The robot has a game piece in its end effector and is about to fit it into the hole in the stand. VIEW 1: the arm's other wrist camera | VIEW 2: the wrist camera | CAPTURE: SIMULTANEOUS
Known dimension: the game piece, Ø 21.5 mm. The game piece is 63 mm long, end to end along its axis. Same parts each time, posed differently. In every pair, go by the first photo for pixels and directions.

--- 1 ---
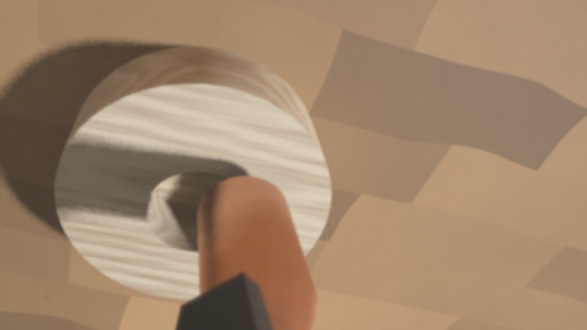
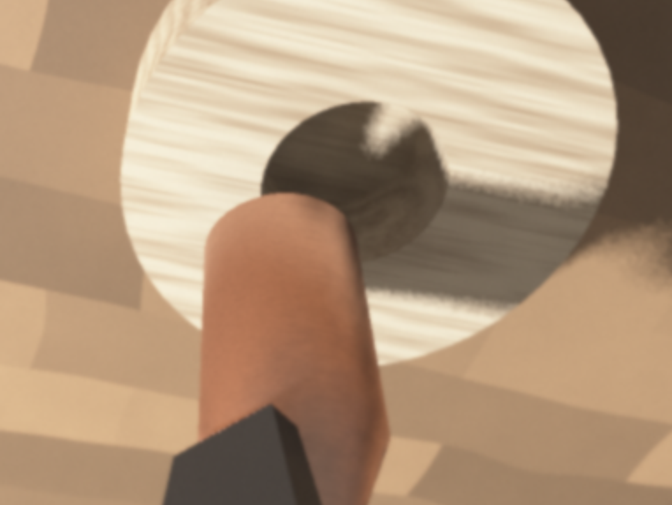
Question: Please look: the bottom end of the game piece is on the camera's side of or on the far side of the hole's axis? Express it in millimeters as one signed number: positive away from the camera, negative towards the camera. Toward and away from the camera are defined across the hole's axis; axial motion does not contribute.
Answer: -5

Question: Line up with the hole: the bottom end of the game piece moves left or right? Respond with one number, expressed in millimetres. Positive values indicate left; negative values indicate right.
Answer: 11
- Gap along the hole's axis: 7 mm

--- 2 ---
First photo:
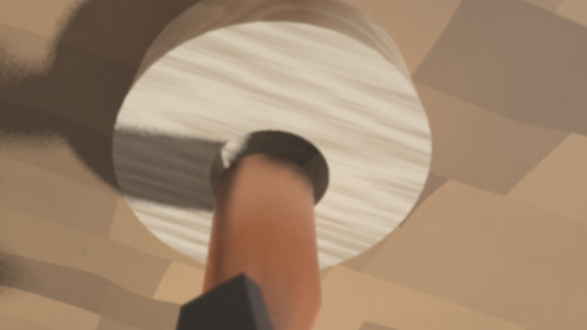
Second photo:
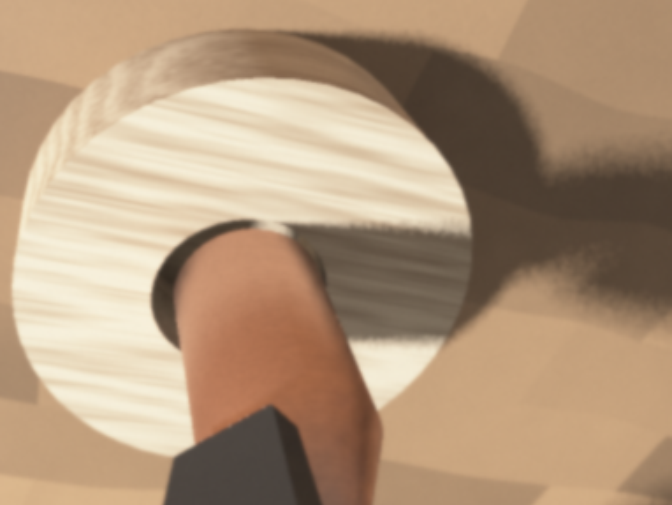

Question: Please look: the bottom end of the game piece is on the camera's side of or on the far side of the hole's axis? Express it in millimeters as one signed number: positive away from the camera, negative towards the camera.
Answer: 2

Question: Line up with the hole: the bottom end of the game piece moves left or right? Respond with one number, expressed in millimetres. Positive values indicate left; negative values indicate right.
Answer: -1
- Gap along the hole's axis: 1 mm

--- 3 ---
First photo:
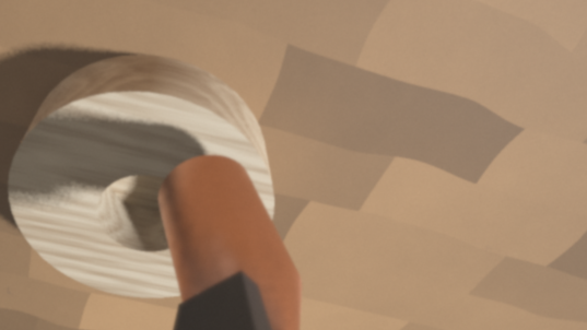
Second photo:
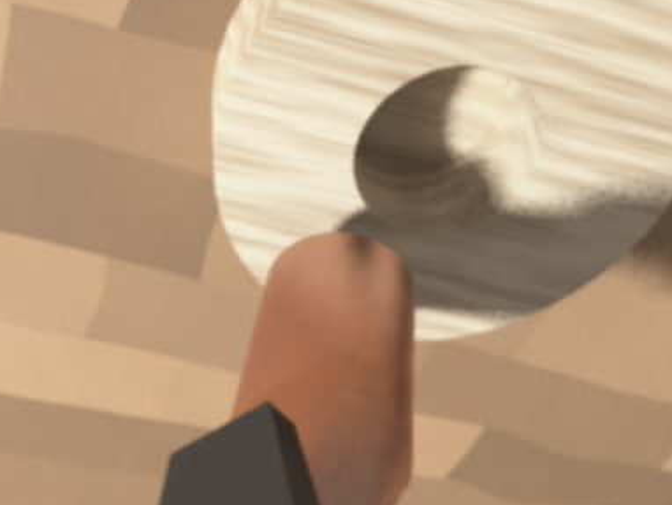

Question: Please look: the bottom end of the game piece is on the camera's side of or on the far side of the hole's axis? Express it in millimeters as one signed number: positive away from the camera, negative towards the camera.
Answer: -18

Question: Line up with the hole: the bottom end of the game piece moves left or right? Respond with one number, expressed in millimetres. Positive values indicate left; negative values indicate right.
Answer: 14
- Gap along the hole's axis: 11 mm

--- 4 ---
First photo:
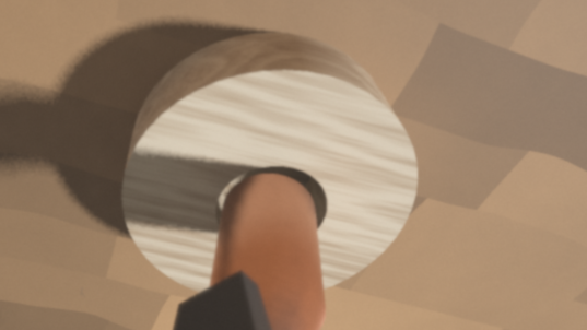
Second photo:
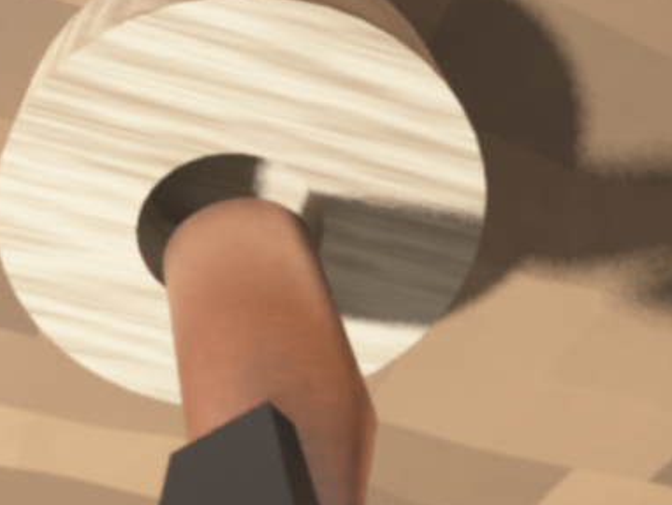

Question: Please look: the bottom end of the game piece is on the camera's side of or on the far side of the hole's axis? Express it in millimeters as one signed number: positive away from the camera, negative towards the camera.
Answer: -2

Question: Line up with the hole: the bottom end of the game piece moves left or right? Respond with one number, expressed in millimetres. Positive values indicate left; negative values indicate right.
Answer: -1
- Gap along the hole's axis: 2 mm
